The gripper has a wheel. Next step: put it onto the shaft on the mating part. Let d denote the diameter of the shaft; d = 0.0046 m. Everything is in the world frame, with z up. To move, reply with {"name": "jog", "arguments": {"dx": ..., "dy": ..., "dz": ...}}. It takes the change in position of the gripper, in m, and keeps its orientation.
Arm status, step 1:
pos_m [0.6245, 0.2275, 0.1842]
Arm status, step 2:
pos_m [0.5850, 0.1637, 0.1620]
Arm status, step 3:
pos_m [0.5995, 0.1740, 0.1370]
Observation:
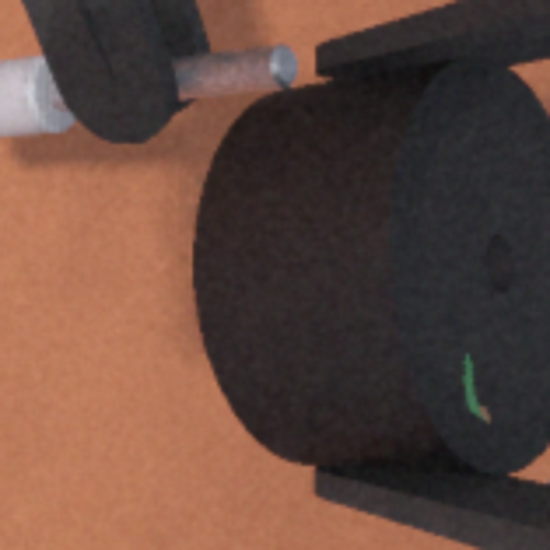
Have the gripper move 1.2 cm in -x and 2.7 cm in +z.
{"name": "jog", "arguments": {"dx": -0.0120, "dy": 0.0000, "dz": 0.0270}}
